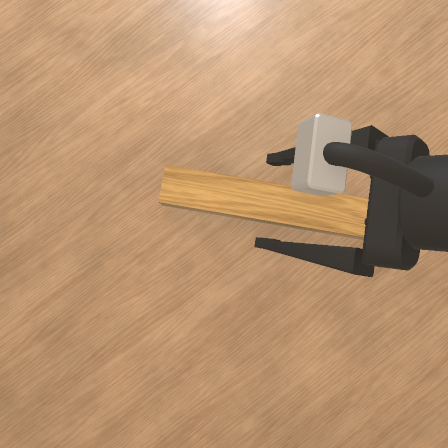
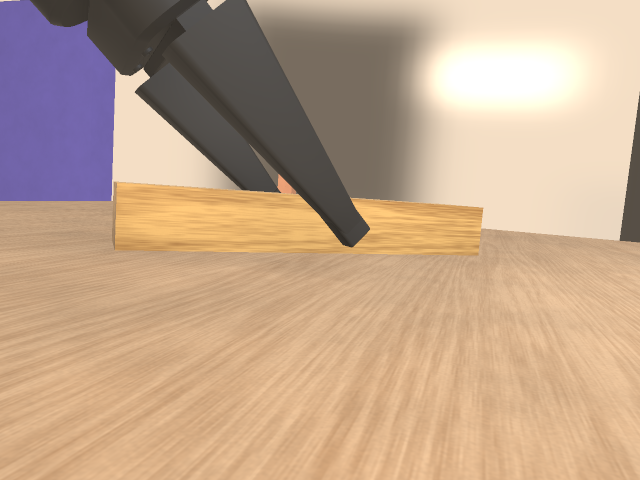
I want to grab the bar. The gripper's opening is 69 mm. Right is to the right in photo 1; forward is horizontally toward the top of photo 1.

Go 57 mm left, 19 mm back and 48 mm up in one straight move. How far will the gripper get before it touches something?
All the way
